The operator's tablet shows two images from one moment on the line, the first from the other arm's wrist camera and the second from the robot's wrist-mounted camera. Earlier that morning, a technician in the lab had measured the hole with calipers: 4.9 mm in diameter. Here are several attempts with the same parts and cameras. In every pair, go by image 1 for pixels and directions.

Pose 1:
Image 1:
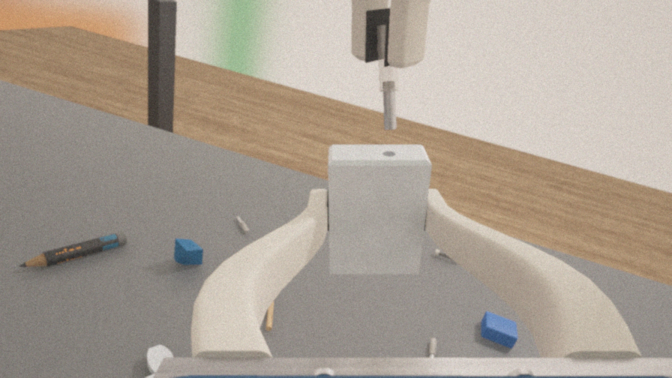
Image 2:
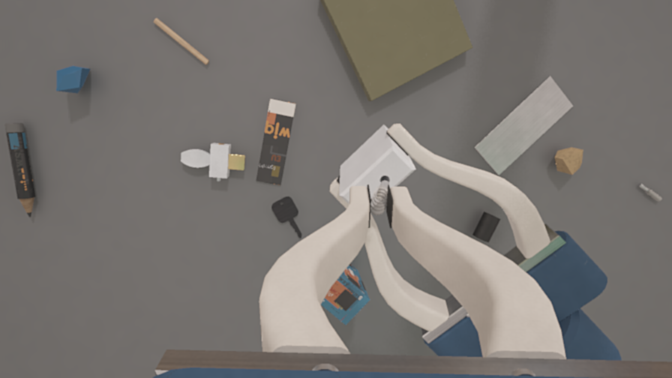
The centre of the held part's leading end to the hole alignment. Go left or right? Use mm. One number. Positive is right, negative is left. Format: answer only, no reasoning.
0

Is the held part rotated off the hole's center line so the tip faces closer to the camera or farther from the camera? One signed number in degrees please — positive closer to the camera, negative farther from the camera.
10

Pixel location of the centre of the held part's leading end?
(390, 128)

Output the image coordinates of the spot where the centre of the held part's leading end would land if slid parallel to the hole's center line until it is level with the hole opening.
(388, 152)

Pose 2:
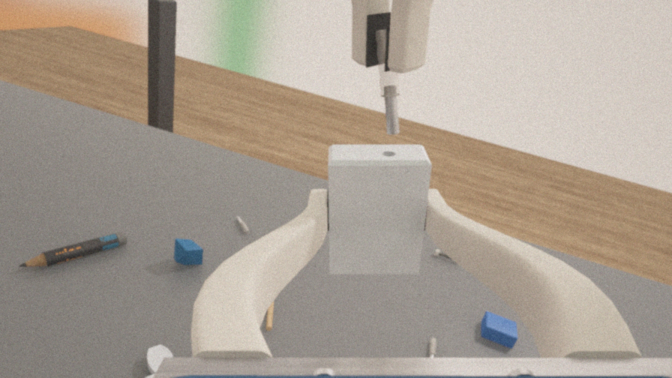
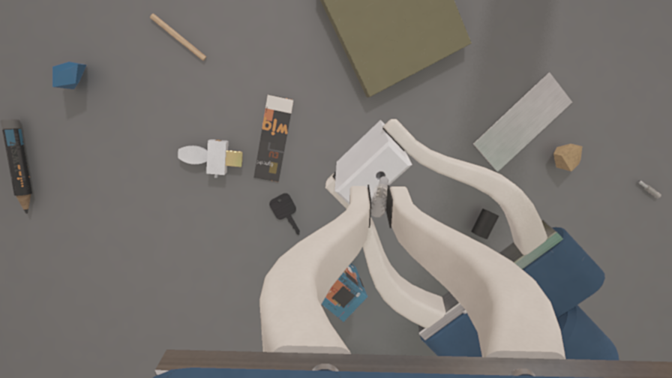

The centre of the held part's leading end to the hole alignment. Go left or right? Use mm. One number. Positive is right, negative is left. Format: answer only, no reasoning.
-1

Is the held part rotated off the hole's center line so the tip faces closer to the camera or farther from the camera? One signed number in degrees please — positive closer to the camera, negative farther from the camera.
6

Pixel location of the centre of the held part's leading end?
(393, 133)

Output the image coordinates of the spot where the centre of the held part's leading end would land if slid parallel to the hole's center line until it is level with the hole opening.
(391, 154)

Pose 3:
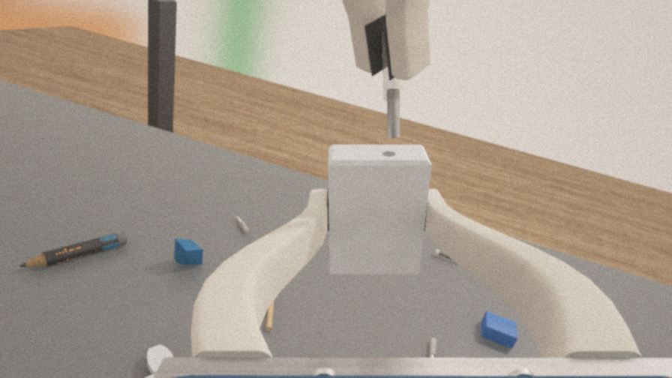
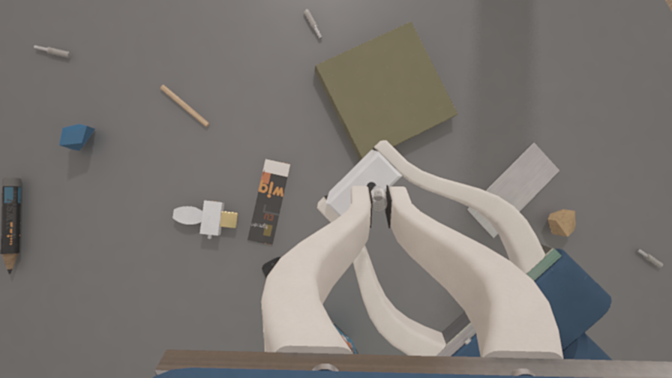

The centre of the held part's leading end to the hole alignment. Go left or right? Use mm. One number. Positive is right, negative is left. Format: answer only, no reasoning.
-1

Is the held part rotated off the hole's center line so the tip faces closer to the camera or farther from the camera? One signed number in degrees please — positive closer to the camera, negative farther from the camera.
0

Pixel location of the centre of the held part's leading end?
(393, 136)

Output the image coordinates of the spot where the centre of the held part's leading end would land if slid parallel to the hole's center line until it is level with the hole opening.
(392, 156)

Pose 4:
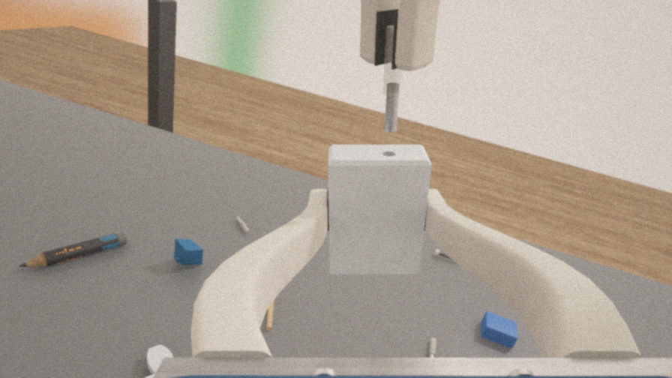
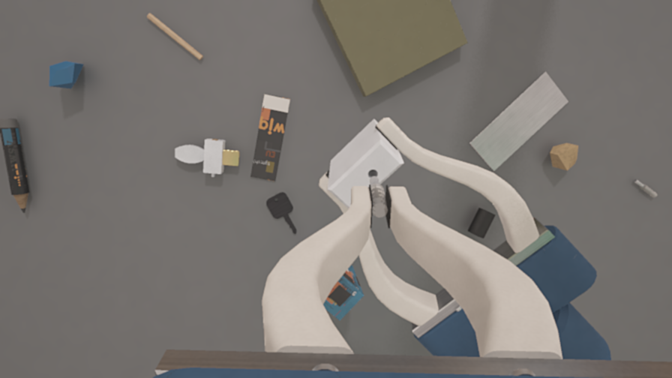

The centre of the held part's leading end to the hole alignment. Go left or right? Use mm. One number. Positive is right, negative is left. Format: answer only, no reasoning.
0

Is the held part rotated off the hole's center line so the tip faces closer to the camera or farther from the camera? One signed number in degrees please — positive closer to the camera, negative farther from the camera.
0

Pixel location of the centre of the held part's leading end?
(390, 130)

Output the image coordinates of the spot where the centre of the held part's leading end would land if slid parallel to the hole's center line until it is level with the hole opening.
(388, 153)

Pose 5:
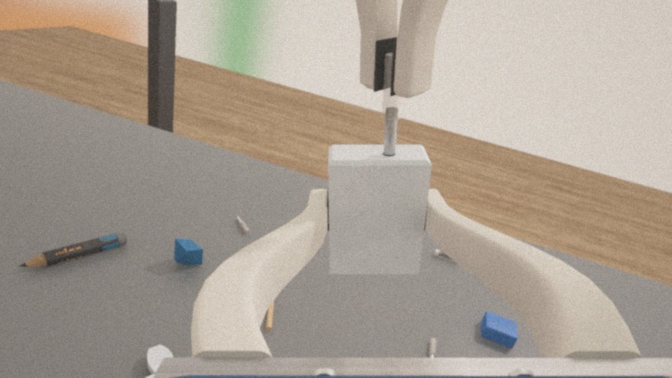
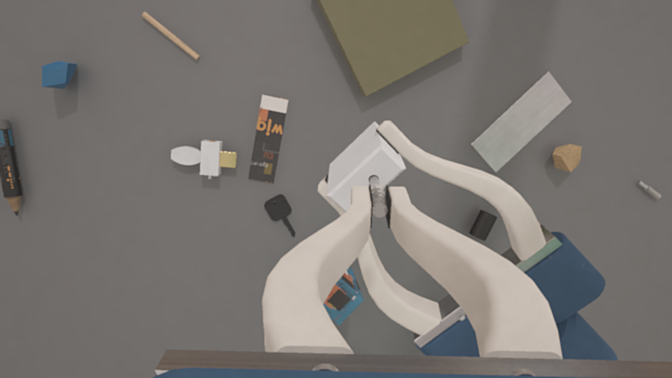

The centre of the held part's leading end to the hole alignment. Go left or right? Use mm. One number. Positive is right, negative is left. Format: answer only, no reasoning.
0

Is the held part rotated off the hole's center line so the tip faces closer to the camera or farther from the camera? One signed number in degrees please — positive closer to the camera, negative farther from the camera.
0

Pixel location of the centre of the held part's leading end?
(389, 152)

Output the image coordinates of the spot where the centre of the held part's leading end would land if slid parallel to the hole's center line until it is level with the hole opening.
(389, 153)
